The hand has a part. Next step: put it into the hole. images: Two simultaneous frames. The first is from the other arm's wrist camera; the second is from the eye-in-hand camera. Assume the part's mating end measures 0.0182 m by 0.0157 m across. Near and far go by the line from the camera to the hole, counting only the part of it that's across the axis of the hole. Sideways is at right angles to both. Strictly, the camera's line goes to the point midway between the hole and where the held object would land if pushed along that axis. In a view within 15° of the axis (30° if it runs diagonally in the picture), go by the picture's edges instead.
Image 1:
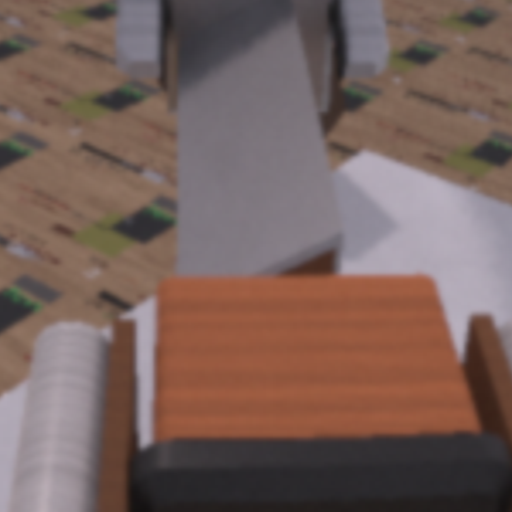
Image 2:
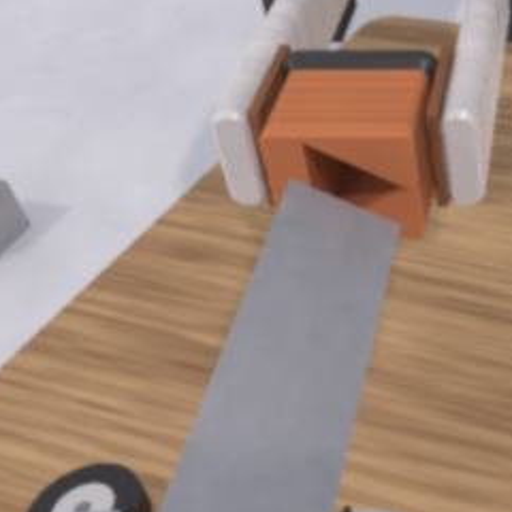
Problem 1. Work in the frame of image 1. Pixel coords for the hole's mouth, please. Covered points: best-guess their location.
(291, 368)
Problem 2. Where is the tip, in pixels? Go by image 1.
(284, 313)
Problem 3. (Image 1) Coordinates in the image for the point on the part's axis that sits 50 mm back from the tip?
(256, 88)
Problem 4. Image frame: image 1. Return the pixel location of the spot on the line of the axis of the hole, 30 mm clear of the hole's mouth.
(270, 198)
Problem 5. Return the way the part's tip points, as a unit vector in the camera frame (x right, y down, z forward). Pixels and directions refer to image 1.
[0.00, 0.42, -0.91]
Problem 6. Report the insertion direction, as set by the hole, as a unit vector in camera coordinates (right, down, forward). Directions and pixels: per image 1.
[0.00, 0.42, -0.91]
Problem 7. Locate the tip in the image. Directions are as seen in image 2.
(335, 222)
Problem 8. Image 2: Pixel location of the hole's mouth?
(344, 190)
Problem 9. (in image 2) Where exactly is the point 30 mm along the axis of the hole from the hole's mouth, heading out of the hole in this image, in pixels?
(305, 313)
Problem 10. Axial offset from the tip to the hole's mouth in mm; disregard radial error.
8.6 mm
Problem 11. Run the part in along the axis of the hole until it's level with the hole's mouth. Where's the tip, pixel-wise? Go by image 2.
(345, 190)
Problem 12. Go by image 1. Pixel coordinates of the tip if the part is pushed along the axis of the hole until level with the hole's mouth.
(291, 369)
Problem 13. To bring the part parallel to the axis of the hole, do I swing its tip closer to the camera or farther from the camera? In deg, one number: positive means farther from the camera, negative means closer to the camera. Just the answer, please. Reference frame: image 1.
0
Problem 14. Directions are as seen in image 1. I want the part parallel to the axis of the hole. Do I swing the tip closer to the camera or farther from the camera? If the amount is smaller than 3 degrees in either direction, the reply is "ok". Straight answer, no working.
ok
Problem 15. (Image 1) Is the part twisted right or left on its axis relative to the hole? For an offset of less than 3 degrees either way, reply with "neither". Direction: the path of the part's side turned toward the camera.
neither
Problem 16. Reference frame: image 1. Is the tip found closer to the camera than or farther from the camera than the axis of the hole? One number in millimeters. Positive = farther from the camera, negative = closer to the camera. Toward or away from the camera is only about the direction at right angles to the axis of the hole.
0.1
